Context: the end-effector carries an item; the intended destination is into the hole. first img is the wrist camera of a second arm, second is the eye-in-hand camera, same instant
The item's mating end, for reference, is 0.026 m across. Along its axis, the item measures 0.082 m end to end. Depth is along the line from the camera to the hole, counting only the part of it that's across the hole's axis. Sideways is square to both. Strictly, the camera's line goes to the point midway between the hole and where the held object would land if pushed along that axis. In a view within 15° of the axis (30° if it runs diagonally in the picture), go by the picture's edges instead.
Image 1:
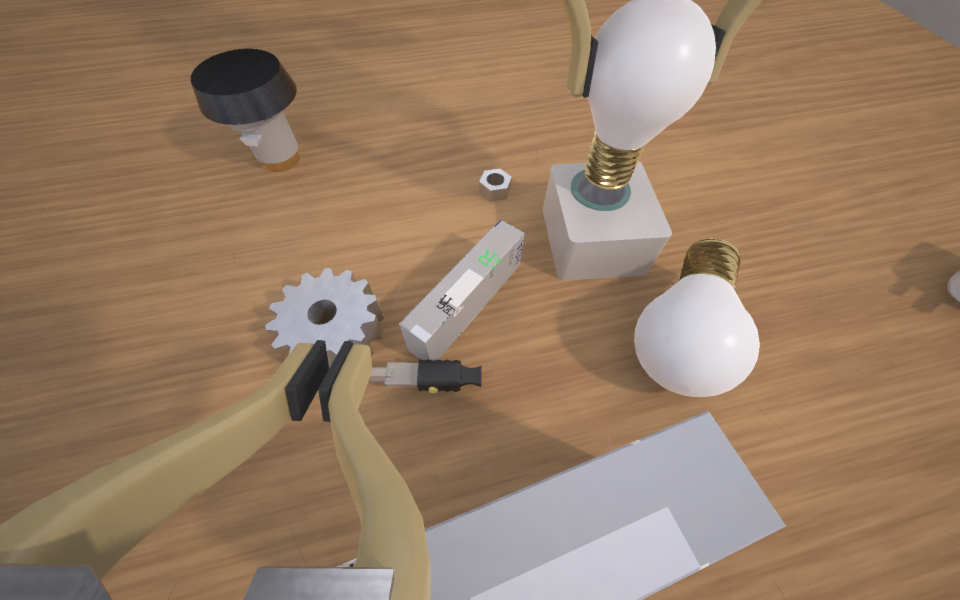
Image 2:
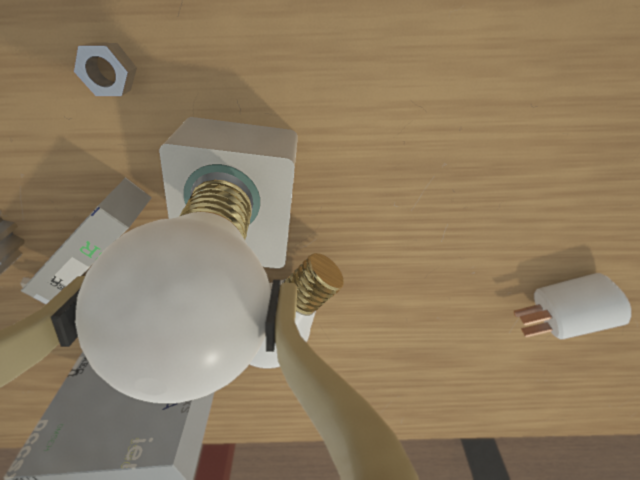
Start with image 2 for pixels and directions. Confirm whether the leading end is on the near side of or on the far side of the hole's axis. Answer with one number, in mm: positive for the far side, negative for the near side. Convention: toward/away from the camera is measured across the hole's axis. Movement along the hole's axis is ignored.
-2.4

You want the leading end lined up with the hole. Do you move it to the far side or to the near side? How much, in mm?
Far side, 2.4 mm

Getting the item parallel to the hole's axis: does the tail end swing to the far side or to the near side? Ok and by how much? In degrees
0°

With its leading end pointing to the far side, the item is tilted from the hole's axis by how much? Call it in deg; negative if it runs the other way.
0

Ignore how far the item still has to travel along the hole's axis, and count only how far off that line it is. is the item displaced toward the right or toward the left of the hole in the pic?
toward the right

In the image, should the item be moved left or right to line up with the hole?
Left
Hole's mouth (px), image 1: (600, 187)
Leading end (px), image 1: (606, 174)
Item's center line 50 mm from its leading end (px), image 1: (639, 84)
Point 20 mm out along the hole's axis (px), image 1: (611, 158)
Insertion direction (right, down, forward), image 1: [-0.01, 0.52, 0.85]
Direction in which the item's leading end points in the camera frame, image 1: [-0.02, 0.52, 0.85]
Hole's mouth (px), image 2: (222, 200)
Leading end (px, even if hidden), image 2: (221, 205)
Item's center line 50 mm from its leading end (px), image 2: (189, 289)
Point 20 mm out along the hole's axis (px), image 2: (211, 225)
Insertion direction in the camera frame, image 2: [-0.01, -0.59, 0.81]
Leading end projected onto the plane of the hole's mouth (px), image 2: (225, 197)
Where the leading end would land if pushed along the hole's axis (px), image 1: (602, 185)

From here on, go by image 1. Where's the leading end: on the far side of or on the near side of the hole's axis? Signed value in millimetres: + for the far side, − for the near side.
2.5

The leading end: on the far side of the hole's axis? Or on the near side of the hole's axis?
Far side
